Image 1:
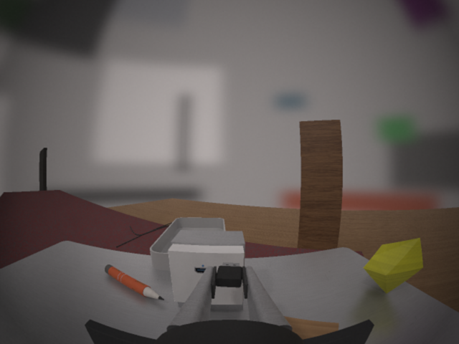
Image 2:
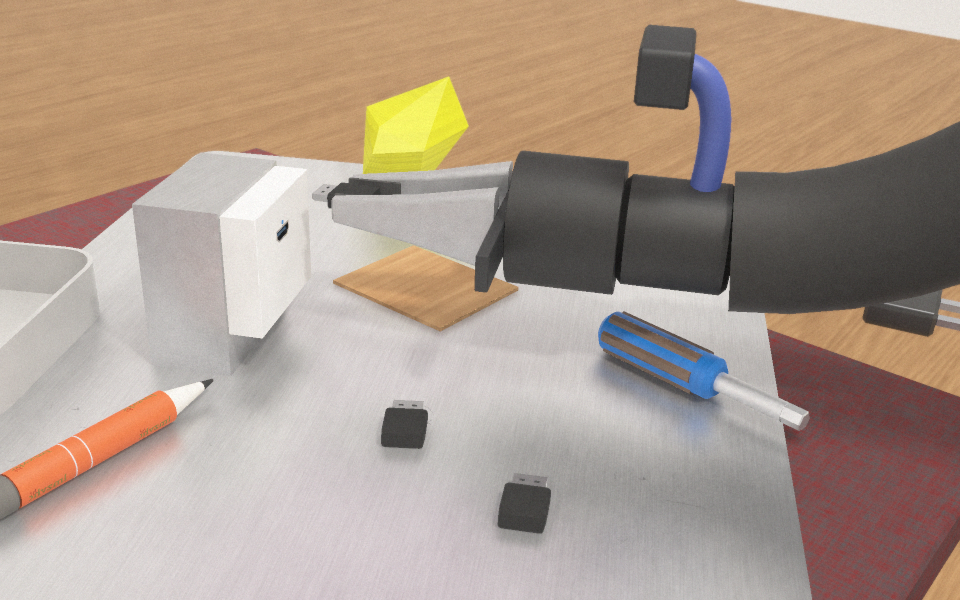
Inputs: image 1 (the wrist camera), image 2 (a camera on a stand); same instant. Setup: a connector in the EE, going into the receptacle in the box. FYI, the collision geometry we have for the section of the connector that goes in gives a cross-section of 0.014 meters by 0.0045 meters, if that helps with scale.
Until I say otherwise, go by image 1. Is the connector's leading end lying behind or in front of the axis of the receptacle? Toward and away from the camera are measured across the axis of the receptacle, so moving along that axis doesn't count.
in front
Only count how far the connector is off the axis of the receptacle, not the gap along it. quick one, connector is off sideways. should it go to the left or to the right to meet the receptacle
to the left
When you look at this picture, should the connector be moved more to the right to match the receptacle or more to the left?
left
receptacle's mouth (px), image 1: [203, 270]
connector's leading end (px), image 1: [231, 264]
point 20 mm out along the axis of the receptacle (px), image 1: [200, 281]
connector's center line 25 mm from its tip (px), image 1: [228, 279]
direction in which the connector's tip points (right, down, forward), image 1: [0.08, 0.01, 1.00]
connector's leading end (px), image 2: [317, 192]
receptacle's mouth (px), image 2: [282, 232]
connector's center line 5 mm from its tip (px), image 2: [327, 194]
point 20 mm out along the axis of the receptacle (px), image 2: [322, 236]
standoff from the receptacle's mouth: 9.2 mm
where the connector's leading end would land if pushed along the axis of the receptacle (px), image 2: [299, 190]
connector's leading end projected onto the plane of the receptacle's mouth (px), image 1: [231, 260]
